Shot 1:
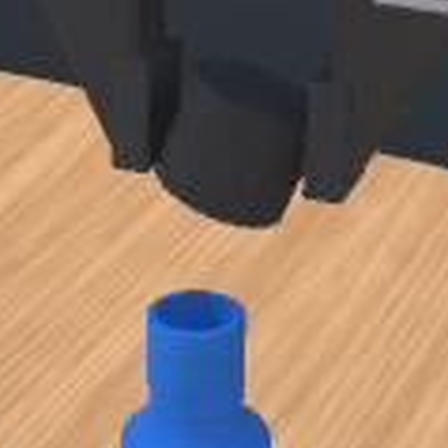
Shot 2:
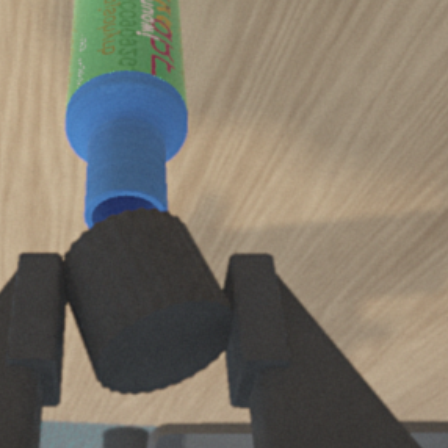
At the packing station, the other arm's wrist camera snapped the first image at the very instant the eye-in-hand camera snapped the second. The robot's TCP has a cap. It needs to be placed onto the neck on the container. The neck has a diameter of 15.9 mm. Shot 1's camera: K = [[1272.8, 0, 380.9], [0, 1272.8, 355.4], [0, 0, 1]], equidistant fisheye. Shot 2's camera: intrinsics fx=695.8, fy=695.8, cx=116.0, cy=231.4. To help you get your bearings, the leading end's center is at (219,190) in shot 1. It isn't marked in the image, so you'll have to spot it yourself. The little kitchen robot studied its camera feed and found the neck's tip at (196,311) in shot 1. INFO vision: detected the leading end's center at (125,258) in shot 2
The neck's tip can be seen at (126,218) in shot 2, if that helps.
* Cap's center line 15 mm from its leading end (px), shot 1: (254,110)
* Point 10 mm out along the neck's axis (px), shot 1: (197,254)
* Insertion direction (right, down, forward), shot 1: [-0.08, 0.87, 0.49]
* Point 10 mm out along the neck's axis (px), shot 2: (126,261)
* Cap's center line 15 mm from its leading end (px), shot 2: (159,332)
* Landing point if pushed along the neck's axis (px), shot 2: (125,181)
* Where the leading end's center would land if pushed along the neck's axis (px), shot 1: (217,284)

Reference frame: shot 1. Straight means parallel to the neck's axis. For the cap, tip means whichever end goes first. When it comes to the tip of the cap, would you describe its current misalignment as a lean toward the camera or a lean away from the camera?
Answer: Away

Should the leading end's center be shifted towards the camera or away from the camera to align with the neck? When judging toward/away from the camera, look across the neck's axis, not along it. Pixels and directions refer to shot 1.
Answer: Towards

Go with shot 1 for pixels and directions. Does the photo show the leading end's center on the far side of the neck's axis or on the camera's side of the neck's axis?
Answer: Far side
